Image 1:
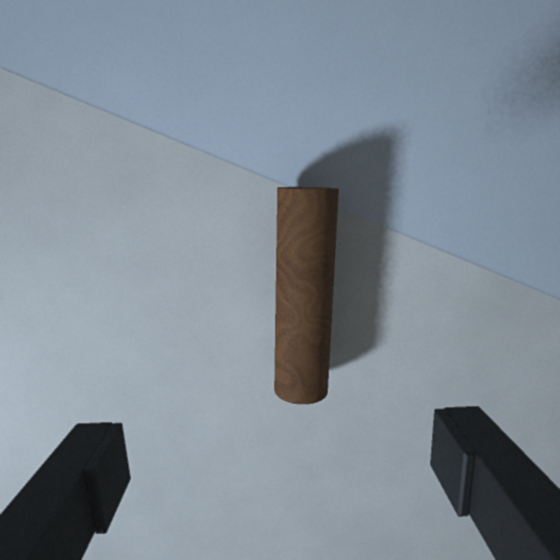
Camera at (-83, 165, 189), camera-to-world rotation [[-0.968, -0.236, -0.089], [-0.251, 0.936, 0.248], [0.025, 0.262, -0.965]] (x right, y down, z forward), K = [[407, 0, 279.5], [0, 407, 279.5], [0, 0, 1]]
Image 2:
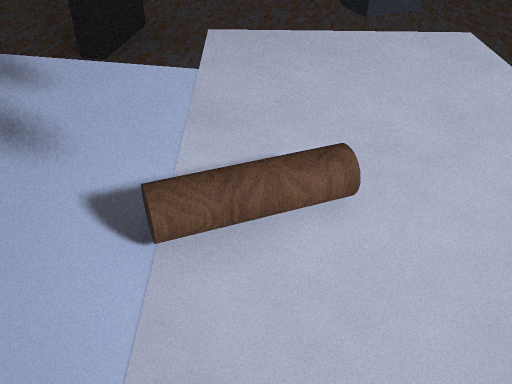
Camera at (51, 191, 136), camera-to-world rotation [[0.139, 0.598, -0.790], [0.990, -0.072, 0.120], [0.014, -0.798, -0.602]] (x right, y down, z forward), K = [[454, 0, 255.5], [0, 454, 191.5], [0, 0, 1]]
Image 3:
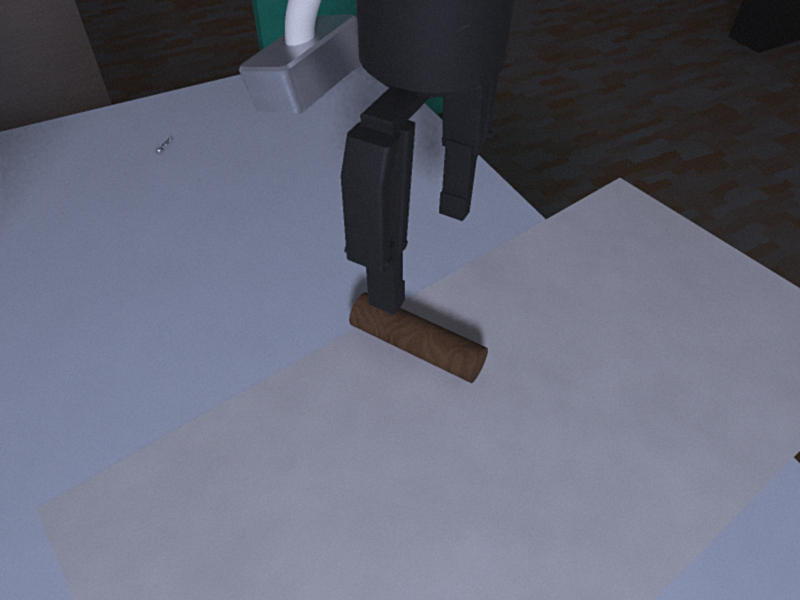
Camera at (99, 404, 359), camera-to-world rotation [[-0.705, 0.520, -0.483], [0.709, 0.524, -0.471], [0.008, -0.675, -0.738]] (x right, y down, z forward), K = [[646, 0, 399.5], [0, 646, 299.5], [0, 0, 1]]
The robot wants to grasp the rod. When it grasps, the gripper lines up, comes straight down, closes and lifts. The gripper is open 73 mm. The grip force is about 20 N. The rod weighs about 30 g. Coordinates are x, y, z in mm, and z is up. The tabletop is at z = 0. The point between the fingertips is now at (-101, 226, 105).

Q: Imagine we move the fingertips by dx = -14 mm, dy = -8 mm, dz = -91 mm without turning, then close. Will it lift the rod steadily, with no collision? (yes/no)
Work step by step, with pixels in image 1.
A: Open fingertips: (229, 306) and (389, 300)
Their height above the table: 14 mm
Way in: clear.
The fingers overlap it by 12 mm from their tips.
Width at the pads: 25 mm
Once gripped, the pads press on it about 5° from head-on.
Weight: about 30 g
Center of mass: (304, 295), 4 mm horizontally from the middle of where it's gripped
The pads can hold that.
Answer: yes
